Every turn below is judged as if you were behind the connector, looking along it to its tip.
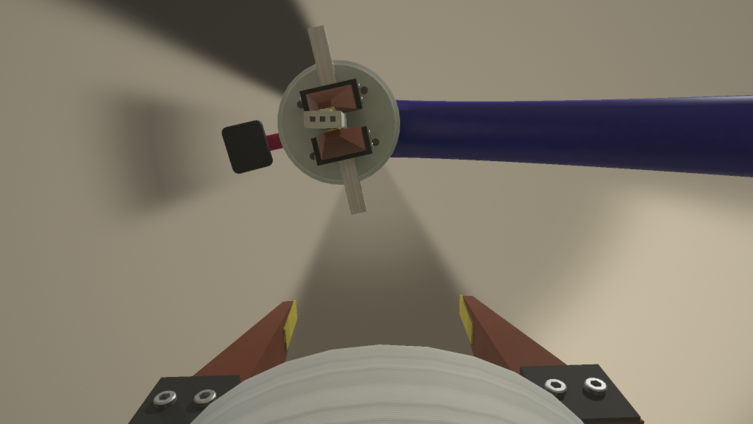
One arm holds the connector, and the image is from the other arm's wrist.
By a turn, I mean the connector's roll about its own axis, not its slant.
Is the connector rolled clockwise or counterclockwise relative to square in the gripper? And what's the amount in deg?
12 degrees counterclockwise
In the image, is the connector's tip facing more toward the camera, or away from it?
toward
